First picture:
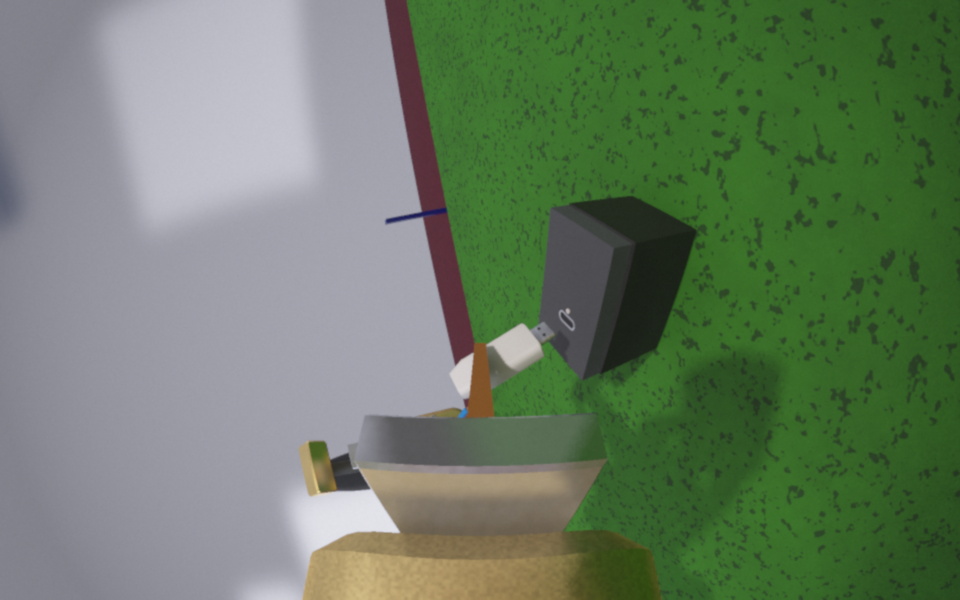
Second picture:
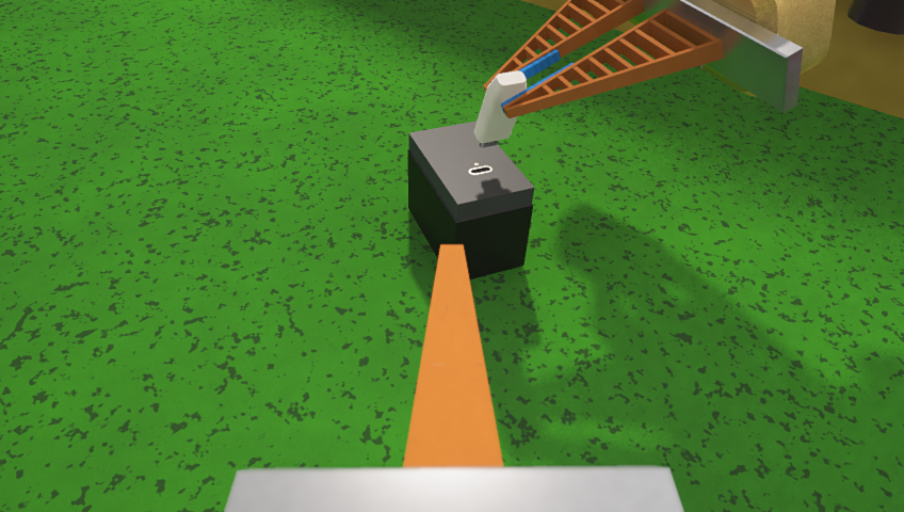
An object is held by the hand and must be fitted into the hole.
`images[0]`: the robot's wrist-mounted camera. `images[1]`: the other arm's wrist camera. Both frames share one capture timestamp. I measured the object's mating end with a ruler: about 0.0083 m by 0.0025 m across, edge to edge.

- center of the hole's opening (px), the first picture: (566, 320)
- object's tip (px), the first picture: (549, 328)
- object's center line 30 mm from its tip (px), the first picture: (479, 372)
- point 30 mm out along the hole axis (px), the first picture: (497, 342)
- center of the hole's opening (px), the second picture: (480, 170)
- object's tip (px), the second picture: (488, 144)
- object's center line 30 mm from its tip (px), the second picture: (505, 95)
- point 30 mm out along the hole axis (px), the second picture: (485, 107)
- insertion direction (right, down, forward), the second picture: [-0.04, 0.75, 0.66]
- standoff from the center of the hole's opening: 10.6 mm
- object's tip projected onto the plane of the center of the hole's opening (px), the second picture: (486, 165)
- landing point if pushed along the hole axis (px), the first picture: (573, 321)
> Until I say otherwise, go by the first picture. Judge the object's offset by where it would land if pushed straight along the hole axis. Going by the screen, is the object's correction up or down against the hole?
The correction is up on the screen.
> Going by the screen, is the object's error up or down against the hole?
The error is down on the screen.
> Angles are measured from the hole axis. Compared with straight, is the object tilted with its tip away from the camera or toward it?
It's tilted with its tip toward the camera.
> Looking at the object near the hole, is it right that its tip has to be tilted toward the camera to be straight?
No
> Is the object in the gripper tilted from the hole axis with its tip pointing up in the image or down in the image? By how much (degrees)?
up, 14°
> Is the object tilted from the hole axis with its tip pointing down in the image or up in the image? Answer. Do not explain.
up
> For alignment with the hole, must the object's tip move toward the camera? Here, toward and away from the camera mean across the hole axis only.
no
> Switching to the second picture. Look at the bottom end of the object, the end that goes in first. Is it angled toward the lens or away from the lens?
away
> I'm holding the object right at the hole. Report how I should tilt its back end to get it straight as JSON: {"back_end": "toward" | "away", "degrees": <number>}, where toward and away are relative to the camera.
{"back_end": "away", "degrees": 19}
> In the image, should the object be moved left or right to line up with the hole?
Left
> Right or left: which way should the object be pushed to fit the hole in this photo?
It should be pushed to the left.
